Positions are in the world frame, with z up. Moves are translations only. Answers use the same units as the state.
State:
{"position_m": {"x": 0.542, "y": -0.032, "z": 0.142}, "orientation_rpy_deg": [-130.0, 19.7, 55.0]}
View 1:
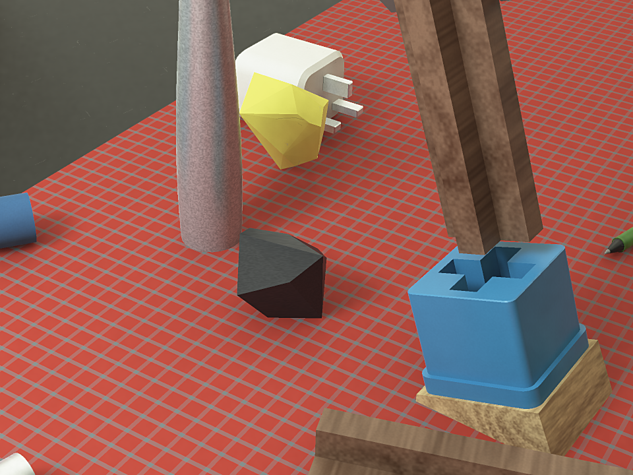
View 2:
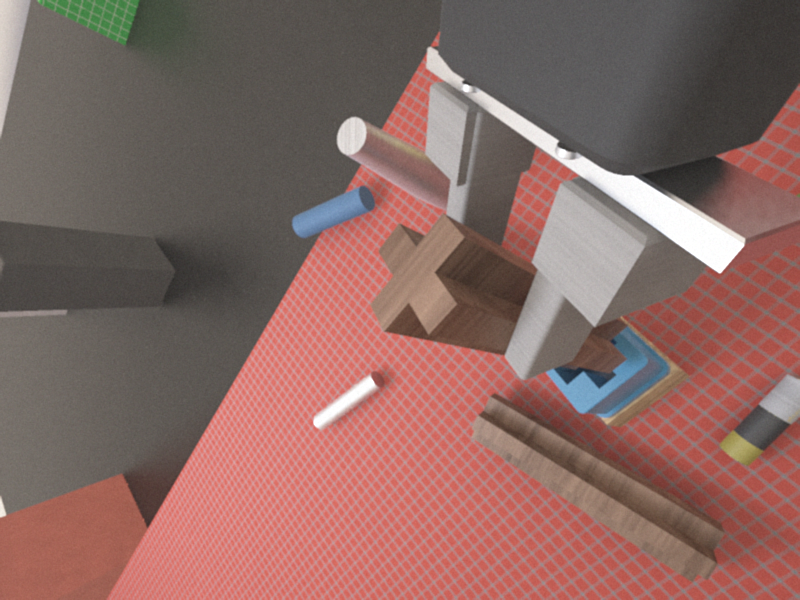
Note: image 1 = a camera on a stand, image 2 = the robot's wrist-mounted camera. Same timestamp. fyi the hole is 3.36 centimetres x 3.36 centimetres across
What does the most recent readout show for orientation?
[-130.0, 19.7, 55.0]
